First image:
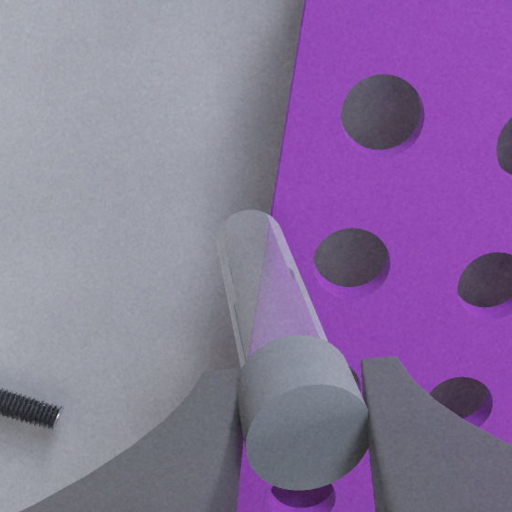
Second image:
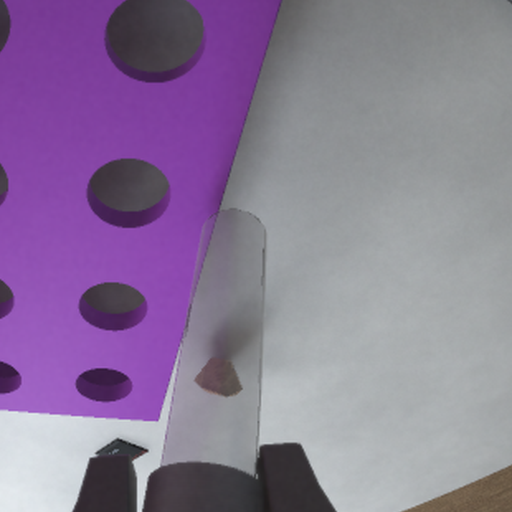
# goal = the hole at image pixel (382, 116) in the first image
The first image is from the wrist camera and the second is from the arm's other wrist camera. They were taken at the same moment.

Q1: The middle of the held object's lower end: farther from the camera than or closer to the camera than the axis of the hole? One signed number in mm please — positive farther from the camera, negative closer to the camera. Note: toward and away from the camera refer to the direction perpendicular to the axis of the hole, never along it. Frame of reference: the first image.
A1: 27
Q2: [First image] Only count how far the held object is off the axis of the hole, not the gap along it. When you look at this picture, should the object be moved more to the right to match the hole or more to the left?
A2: right
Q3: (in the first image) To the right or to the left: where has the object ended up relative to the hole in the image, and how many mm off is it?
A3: To the left, 31 mm
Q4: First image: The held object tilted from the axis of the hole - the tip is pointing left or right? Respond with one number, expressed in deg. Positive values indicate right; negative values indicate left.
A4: -10
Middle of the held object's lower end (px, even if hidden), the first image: (249, 239)
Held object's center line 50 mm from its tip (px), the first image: (282, 346)
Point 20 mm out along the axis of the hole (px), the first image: (392, 139)
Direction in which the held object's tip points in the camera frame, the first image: [-0.28, -0.41, 0.87]
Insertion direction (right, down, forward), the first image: [-0.11, -0.42, 0.90]
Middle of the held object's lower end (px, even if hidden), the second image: (234, 233)
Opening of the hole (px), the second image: (113, 307)
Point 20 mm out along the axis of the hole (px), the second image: (109, 365)
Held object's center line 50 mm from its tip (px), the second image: (214, 419)
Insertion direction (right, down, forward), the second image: [-0.06, -0.80, 0.60]
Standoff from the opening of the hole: 4 mm
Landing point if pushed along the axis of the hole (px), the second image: (232, 222)
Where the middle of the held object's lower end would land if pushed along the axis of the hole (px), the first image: (251, 232)
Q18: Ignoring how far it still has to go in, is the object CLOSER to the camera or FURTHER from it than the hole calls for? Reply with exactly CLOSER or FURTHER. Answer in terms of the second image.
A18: CLOSER
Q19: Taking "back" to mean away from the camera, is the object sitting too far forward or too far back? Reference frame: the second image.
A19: too far forward
